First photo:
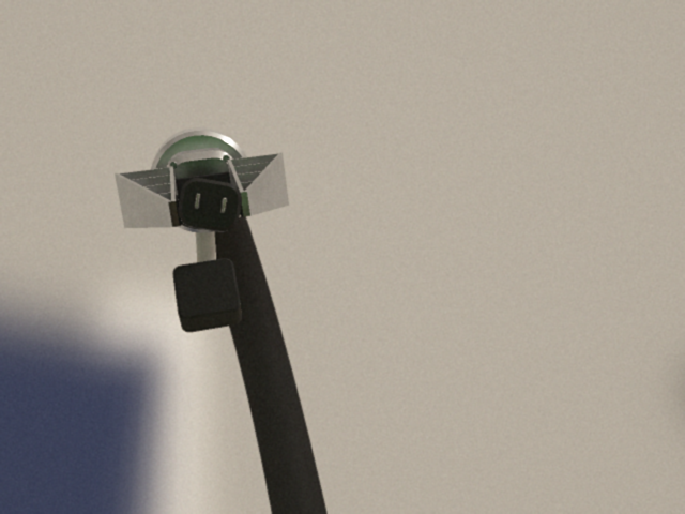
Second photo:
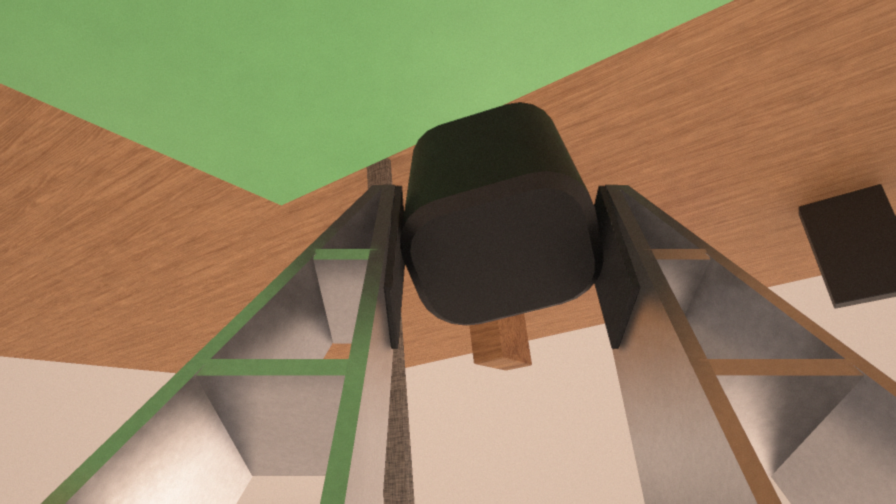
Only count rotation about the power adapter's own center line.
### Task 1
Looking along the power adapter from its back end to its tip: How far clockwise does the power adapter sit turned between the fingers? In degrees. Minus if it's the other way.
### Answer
-18
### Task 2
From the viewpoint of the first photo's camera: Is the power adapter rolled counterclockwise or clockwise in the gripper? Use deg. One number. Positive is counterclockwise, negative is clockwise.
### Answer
-18
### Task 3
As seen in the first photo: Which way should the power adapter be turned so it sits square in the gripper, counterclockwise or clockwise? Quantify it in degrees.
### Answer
Counterclockwise, 18°
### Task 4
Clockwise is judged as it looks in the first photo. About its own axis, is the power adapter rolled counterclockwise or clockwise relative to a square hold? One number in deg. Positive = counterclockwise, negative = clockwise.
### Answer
-18
